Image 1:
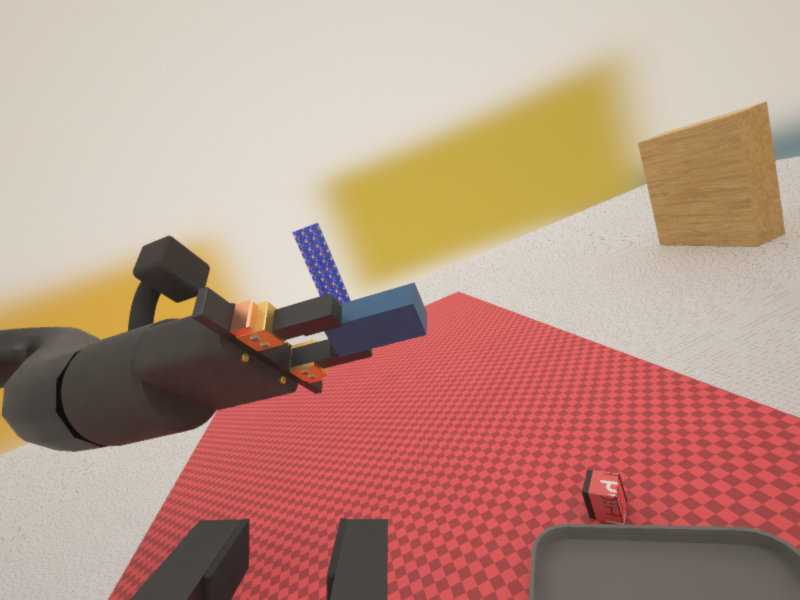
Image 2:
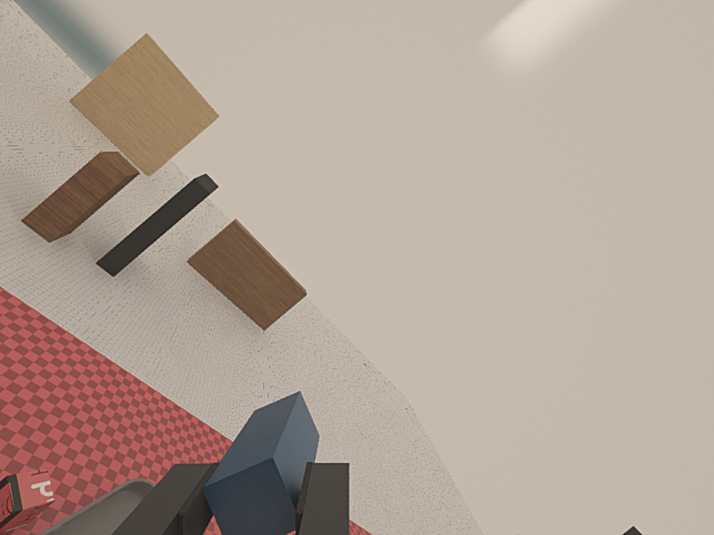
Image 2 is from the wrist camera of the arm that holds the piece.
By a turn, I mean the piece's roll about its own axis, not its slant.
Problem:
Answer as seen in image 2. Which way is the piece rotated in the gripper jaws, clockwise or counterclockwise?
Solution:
Counterclockwise
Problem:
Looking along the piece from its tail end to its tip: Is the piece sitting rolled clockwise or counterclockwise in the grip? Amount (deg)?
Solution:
Counterclockwise, 23°
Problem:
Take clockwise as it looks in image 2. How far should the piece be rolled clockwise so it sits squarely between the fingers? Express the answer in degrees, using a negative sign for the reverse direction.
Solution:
23
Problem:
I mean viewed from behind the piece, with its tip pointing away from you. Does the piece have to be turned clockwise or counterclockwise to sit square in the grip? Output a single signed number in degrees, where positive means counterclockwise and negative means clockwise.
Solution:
-23
